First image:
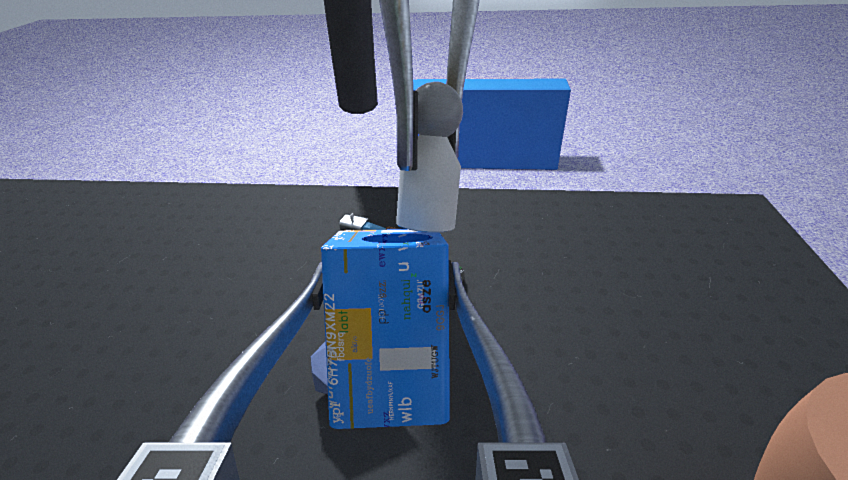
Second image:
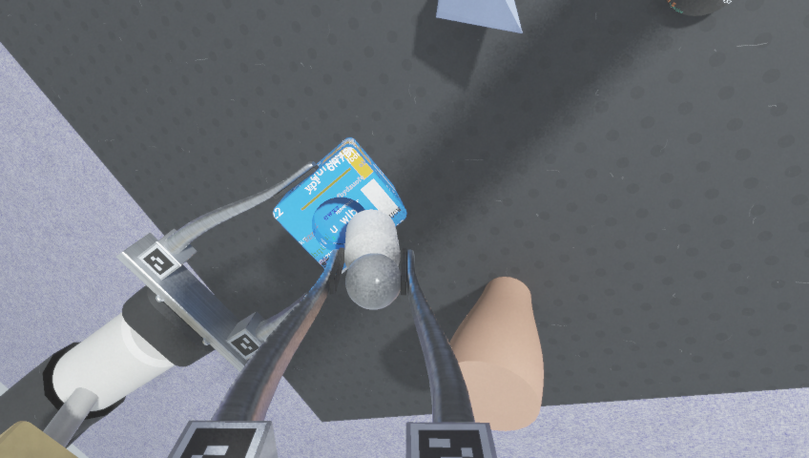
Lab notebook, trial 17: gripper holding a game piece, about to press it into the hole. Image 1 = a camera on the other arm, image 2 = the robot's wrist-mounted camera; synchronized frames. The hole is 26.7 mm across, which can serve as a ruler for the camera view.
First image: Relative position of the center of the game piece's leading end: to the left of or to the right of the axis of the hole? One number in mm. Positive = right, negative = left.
+10.8
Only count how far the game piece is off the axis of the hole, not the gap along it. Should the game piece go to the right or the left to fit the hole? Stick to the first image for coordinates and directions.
It should go to the left.
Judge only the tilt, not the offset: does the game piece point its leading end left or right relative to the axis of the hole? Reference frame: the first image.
Left
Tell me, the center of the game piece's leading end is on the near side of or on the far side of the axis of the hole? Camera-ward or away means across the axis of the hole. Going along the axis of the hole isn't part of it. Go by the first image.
Far side
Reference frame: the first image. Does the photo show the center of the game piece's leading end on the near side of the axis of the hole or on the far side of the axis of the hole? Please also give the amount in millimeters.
9.0 mm to the far side
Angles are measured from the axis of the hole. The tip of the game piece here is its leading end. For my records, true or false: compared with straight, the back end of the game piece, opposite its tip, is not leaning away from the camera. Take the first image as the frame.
True
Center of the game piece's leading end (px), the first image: (425, 226)
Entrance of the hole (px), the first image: (397, 237)
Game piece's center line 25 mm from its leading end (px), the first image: (430, 161)
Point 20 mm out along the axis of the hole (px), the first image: (396, 183)
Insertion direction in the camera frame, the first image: [0.01, 0.99, 0.14]
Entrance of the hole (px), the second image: (341, 225)
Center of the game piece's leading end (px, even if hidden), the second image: (371, 232)
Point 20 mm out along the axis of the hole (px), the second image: (339, 237)
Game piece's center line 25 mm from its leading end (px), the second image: (372, 257)
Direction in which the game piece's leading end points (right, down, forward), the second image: [-0.09, -0.40, 0.91]
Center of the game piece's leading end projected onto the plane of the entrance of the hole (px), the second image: (371, 230)
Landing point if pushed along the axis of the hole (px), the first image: (425, 234)
